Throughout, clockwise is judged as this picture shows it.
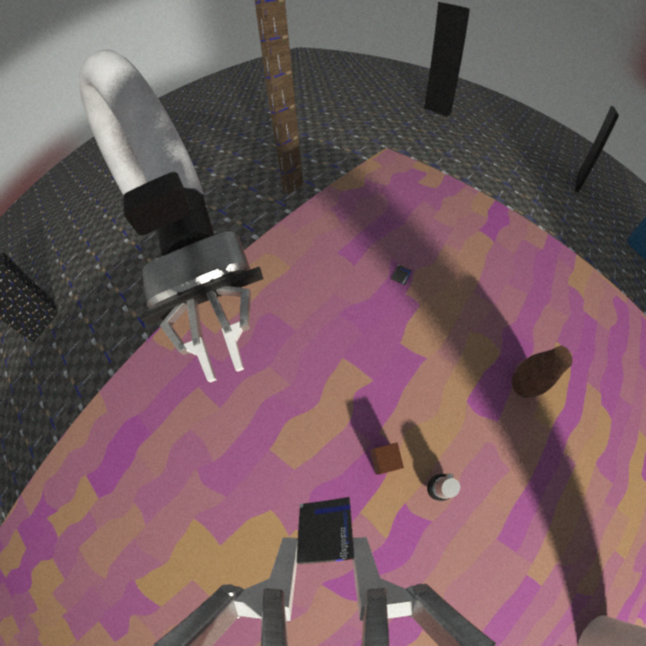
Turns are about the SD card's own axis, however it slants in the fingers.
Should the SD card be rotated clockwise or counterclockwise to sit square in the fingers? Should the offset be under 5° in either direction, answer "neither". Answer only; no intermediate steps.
Clockwise
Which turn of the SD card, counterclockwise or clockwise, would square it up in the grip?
Clockwise
